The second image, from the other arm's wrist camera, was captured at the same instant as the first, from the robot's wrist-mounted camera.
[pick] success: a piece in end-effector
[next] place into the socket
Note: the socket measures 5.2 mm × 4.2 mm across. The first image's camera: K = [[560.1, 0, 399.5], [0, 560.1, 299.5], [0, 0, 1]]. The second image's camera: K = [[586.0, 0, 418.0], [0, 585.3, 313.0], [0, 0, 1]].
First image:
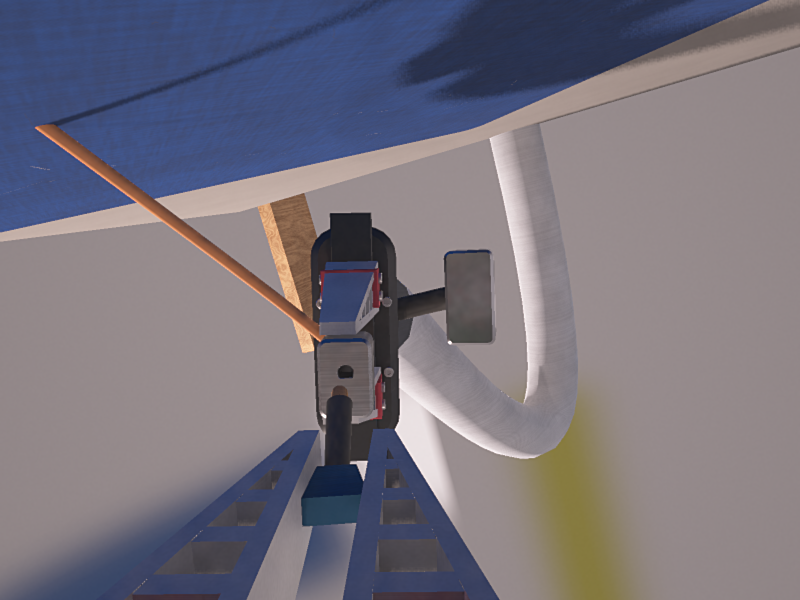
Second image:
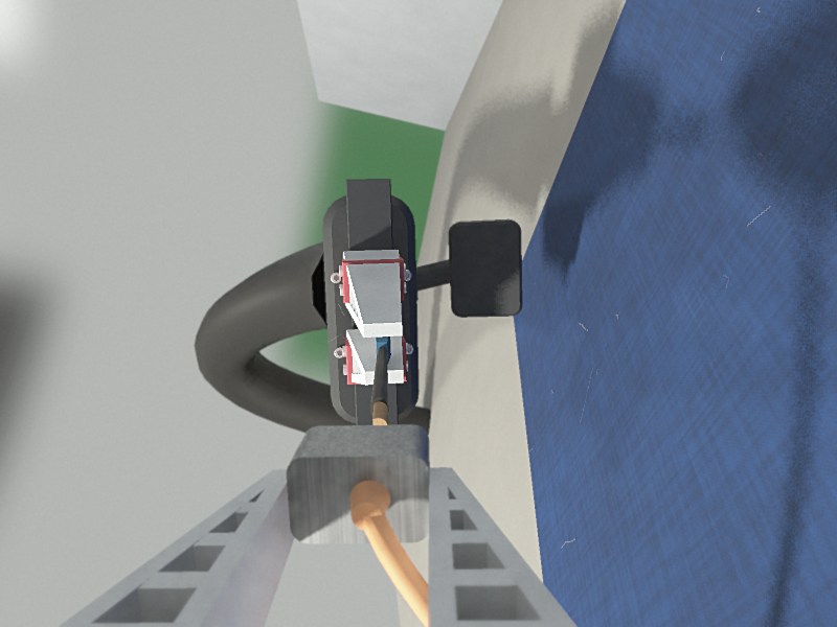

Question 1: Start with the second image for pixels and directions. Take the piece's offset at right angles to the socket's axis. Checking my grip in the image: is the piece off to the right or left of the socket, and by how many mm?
Left, 1.5 mm
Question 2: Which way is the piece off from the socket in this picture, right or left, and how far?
Left, 1.5 mm
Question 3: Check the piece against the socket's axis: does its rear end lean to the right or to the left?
left
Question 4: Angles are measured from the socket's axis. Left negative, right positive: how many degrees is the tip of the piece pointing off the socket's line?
4°
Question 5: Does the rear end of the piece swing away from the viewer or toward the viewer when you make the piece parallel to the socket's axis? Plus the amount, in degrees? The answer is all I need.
away, 4°
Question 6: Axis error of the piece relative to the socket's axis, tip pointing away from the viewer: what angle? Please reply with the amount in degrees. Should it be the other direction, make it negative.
+4
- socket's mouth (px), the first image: (345,373)
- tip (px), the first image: (339,392)
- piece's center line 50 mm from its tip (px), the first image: (337,468)
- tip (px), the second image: (378,426)
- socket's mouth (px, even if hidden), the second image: (377,461)
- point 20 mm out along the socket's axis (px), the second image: (384,425)
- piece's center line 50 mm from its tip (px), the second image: (382,355)
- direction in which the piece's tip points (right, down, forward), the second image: [0.04, 0.28, -0.96]
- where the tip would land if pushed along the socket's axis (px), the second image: (370,461)
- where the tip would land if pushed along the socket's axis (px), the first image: (345,377)
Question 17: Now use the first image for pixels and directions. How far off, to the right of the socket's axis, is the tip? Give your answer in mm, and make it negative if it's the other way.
0.0
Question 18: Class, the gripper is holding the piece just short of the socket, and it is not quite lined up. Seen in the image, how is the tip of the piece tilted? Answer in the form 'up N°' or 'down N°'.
up 3°
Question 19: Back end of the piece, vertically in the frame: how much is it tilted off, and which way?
3°, down
